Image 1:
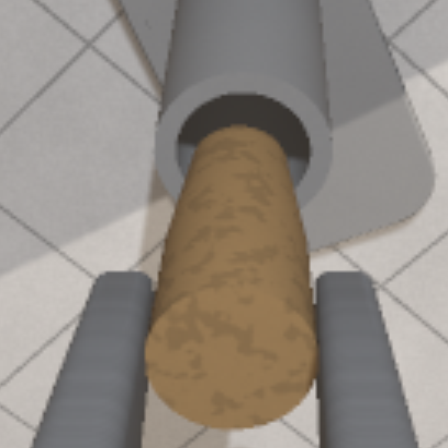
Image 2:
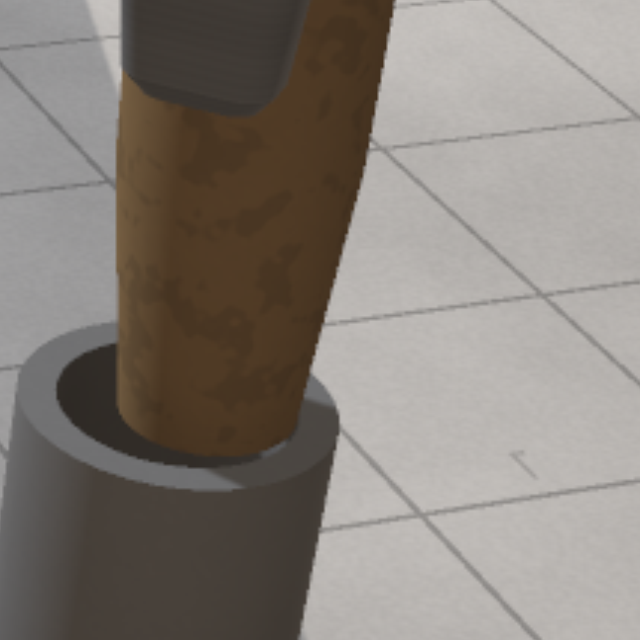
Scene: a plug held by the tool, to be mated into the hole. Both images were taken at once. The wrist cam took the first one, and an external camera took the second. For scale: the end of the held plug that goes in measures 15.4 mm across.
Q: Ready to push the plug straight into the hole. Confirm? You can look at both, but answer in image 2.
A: No. Shift the plug 2.0 mm to the left and 1.0 mm further from the camera. Then slide it straight in.
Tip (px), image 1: (239, 169)
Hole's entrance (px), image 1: (243, 152)
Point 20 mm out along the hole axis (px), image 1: (239, 245)
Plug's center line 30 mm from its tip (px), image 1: (233, 313)
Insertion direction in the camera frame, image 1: [0.00, -0.44, 0.90]
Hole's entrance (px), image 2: (177, 401)
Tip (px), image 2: (206, 409)
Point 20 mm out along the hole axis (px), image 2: (220, 133)
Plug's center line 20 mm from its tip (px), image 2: (241, 137)
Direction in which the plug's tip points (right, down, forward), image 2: [-0.01, 0.86, 0.52]
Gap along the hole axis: 0.3 mm
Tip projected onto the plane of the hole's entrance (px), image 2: (206, 414)
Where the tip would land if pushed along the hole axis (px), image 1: (239, 167)
